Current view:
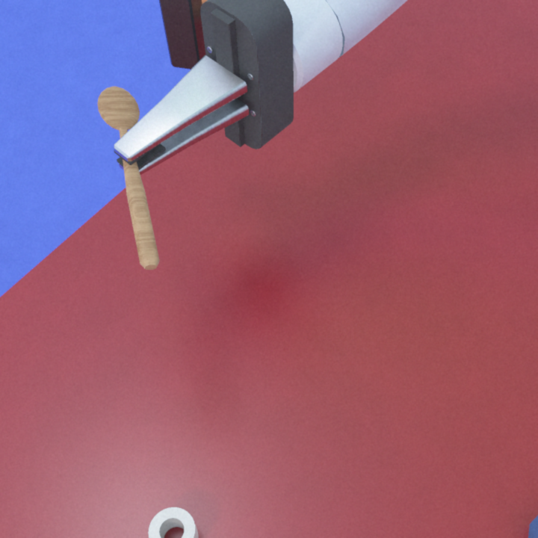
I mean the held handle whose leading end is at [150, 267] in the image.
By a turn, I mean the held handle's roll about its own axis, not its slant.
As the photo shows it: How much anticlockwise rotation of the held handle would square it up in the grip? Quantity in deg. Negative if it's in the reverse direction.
17
